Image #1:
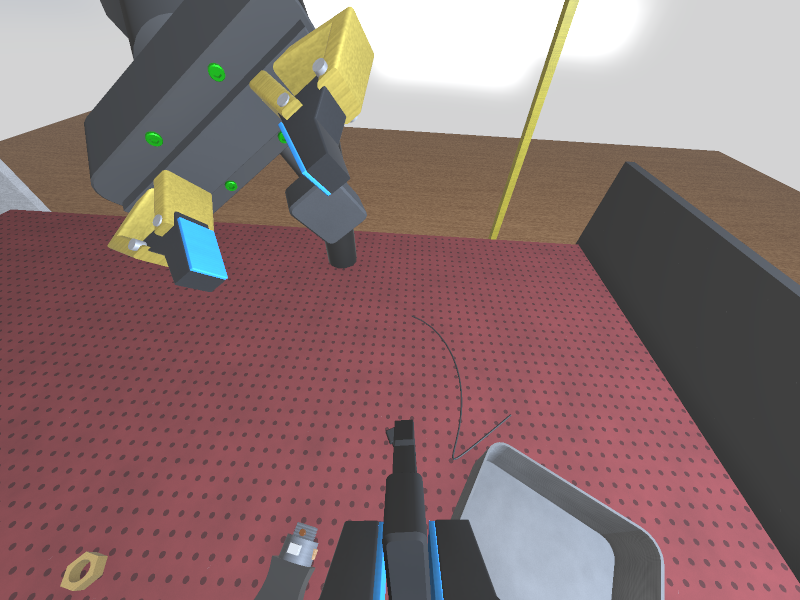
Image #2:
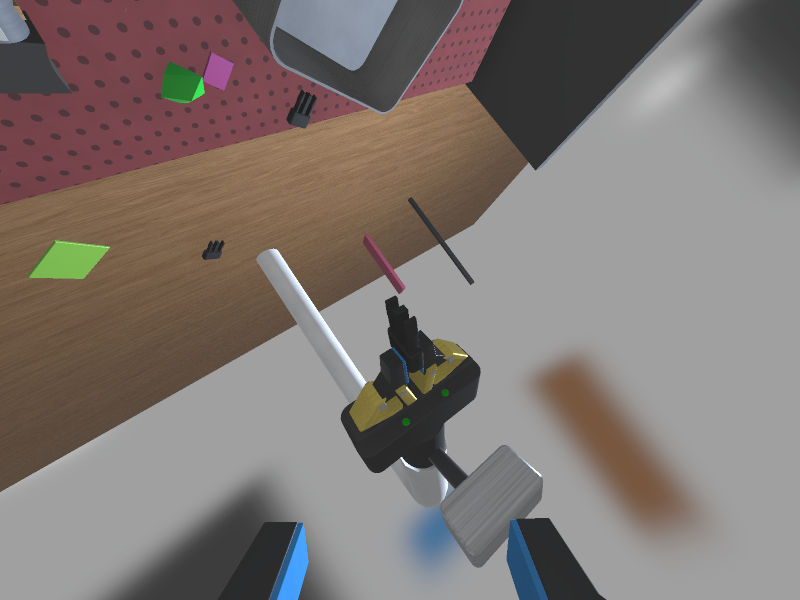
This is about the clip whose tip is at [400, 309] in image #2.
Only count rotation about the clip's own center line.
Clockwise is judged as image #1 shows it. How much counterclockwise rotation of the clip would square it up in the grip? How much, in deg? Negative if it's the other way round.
-3
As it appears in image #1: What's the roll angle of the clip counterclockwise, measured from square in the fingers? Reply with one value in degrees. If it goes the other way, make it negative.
3
